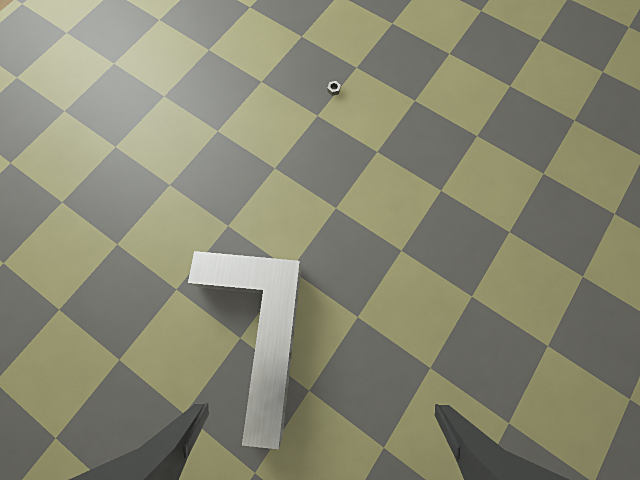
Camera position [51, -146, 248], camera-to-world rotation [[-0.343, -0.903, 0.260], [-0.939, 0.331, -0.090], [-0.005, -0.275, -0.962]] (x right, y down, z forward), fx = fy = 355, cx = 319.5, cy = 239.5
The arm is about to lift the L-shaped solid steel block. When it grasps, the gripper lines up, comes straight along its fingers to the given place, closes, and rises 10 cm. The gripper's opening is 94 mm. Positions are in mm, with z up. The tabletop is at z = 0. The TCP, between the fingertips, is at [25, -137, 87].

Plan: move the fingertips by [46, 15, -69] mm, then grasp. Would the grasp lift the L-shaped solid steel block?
Yes.
